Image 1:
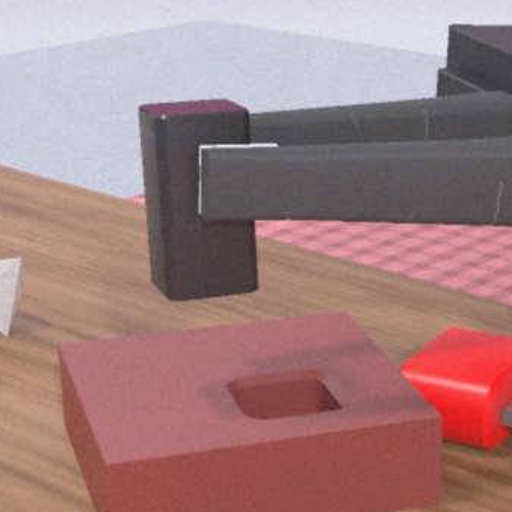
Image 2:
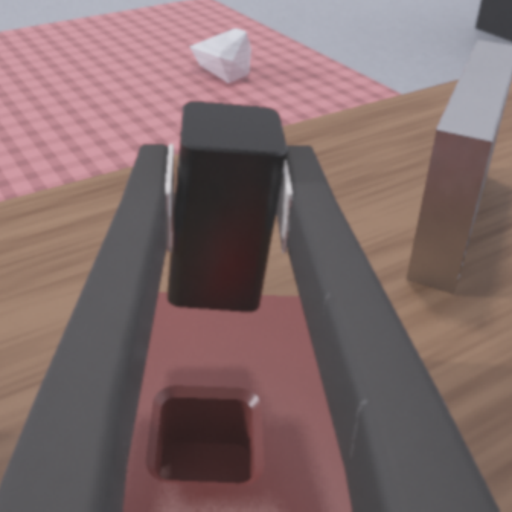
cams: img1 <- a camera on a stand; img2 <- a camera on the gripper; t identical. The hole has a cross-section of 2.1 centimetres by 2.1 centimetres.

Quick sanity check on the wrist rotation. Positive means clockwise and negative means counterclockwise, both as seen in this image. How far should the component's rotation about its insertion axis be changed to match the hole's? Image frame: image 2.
2°
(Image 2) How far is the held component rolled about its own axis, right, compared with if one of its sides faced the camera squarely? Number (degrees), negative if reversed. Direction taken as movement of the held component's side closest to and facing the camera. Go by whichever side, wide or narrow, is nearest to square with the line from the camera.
+6
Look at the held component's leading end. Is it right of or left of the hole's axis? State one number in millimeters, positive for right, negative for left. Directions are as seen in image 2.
+0.9
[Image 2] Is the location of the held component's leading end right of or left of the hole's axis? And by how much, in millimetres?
Right, 0.9 mm
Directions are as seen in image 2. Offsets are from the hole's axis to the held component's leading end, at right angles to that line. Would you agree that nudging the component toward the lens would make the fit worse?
No
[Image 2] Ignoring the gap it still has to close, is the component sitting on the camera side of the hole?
No
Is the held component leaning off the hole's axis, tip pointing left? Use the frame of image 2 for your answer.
Yes
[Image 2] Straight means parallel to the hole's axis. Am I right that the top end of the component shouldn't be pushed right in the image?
Yes
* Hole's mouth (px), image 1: (287, 393)
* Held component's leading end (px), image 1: (204, 286)
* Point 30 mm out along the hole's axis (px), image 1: (285, 267)
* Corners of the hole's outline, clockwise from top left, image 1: (231, 381), (319, 370), (346, 405), (254, 418)
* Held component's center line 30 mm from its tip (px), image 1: (195, 147)
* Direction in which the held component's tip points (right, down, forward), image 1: [0.02, 0.95, 0.30]
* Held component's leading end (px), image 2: (212, 280)
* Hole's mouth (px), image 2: (205, 431)
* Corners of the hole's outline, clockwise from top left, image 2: (161, 391), (252, 394), (255, 478), (152, 474)
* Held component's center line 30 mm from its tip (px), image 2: (228, 162)
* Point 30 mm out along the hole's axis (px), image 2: (207, 329)
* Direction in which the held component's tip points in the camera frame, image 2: [-0.09, 0.87, 0.49]
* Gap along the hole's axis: 27.3 mm
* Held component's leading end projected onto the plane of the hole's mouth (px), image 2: (210, 368)
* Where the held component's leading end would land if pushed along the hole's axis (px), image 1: (209, 402)
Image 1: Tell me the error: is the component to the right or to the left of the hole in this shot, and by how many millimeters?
To the left, 17.4 millimeters
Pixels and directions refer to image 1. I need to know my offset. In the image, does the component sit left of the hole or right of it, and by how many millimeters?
Left of it, 17.4 mm
